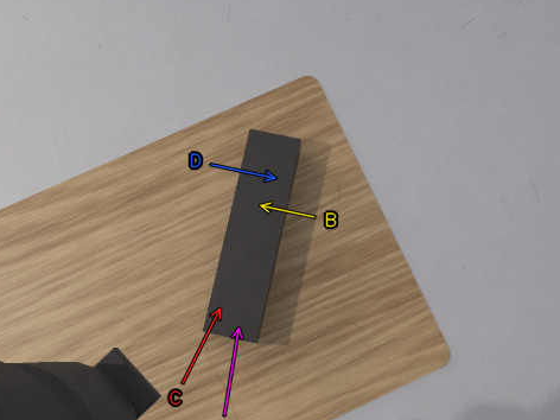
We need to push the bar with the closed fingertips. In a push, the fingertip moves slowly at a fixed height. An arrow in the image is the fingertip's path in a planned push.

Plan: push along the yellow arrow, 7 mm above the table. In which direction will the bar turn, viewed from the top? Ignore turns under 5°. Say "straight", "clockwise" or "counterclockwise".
counterclockwise
